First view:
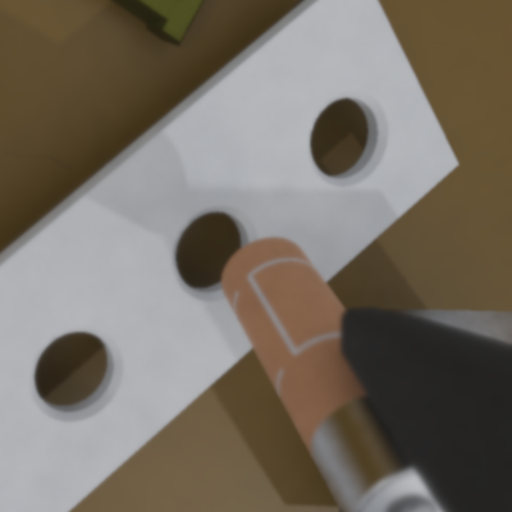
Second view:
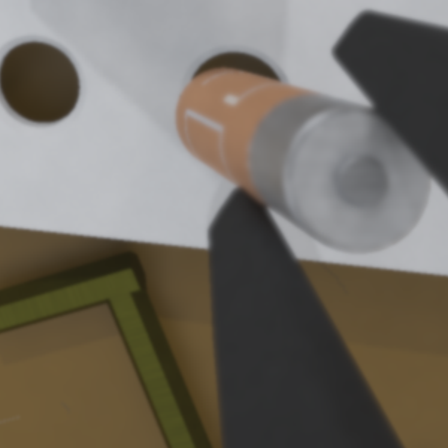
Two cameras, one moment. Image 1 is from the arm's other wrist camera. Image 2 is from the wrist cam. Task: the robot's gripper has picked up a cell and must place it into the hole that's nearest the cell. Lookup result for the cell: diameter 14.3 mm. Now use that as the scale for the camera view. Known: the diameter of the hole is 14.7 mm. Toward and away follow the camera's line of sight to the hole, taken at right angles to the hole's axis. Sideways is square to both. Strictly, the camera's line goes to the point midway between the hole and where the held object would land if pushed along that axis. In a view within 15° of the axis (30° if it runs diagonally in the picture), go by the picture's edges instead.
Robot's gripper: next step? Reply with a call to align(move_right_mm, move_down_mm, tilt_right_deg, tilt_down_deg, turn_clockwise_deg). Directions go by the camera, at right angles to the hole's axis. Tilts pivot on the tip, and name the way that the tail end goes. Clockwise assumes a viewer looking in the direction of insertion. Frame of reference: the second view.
align(0.8, 0.5, -19, 9, 0)
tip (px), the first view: (263, 273)
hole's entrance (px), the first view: (216, 254)
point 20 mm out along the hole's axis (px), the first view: (281, 284)
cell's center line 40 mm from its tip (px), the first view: (374, 450)
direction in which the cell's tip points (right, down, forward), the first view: [-0.15, -0.52, 0.84]
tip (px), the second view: (223, 117)
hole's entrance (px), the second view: (235, 99)
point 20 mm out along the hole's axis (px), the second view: (226, 133)
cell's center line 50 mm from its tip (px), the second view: (358, 179)
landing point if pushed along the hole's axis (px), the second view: (230, 95)
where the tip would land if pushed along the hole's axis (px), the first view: (221, 253)
